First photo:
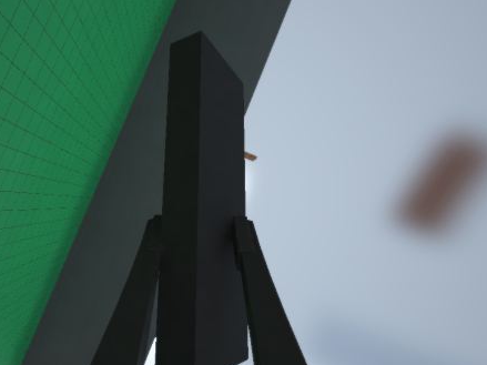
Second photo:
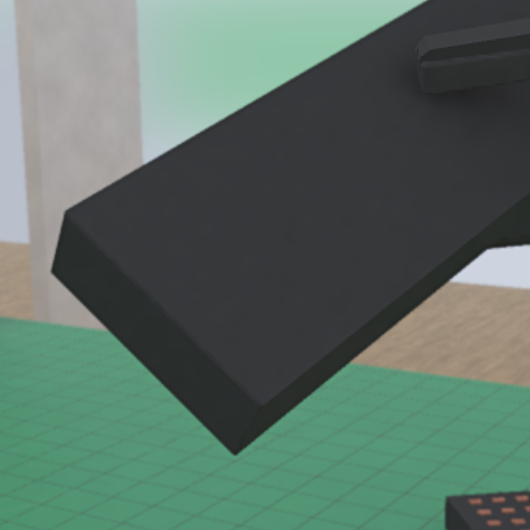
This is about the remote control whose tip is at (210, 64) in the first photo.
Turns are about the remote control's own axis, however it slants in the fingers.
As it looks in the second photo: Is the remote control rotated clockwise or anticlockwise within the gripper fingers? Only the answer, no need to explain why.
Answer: Clockwise
